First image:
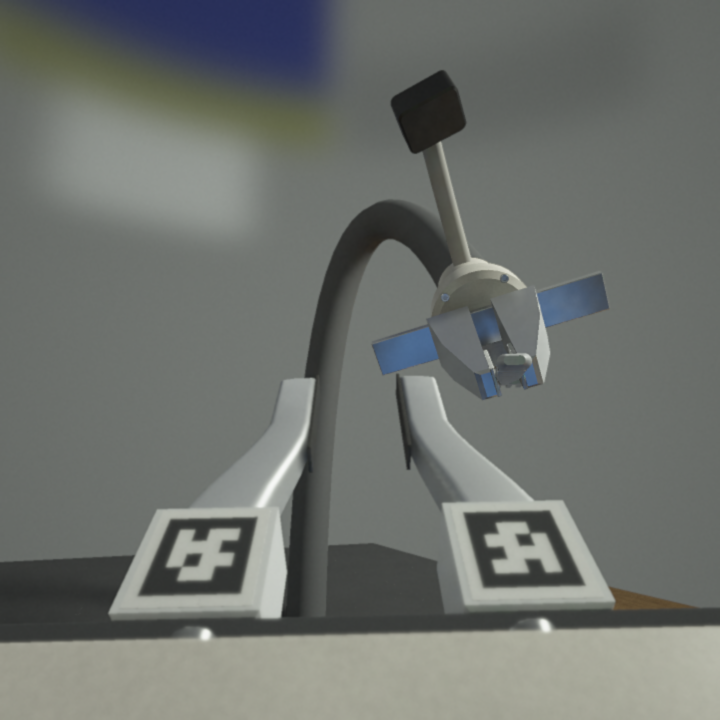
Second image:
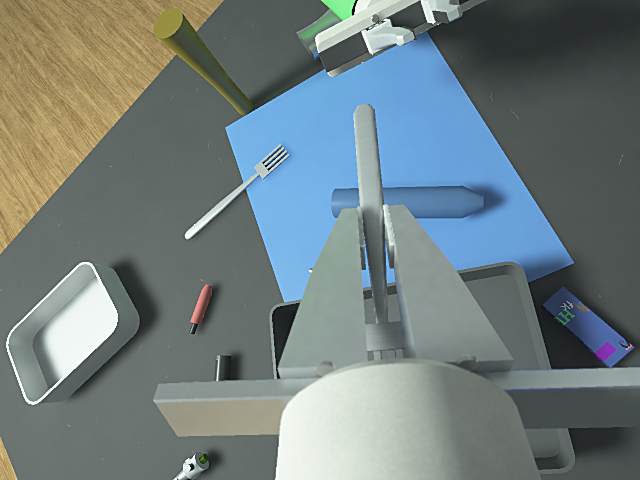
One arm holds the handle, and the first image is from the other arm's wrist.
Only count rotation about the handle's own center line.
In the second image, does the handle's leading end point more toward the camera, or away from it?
Away
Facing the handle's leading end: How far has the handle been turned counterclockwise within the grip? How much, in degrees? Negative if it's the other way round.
-13.9
